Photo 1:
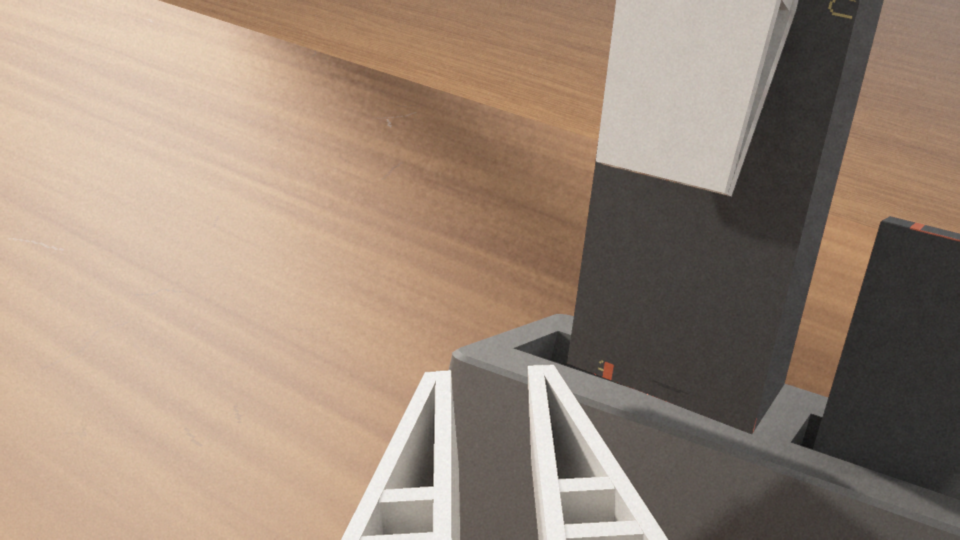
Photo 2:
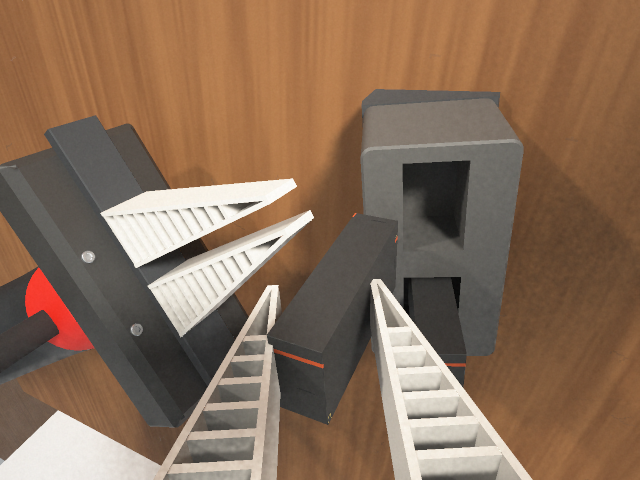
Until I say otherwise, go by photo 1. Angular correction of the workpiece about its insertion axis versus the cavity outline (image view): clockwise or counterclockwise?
counterclockwise

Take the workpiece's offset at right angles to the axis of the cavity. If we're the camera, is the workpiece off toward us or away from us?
toward us

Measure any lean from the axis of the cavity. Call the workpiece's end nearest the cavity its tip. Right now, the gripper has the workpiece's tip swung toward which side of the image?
Right

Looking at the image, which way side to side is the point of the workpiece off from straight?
Right

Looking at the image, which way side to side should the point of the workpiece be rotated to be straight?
Left

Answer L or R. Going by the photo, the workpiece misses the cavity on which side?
R

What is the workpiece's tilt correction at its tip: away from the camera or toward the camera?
The tip needs 19° toward the camera.
